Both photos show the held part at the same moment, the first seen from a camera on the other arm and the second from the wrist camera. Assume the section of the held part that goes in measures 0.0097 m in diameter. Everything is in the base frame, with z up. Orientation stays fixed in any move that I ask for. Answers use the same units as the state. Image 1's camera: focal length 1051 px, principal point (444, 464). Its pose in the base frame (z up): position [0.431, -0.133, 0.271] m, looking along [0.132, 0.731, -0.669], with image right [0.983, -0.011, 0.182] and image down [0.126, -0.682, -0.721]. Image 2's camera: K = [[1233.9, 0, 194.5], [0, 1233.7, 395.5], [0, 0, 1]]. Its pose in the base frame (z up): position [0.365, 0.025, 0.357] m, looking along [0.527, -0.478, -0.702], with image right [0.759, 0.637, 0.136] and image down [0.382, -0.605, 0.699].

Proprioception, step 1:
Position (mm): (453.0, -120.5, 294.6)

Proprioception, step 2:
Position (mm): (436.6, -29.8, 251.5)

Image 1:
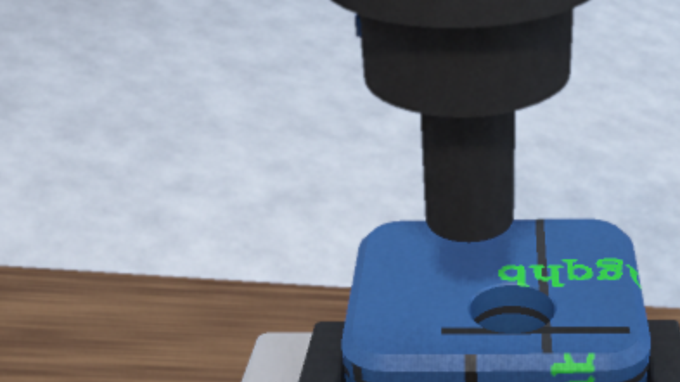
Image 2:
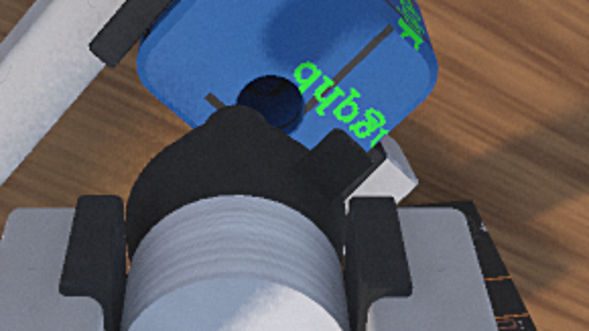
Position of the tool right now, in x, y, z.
(436.6, -29.8, 251.5)
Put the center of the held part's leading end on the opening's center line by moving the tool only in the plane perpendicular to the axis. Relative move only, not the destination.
(4.8, 1.9, 1.0)
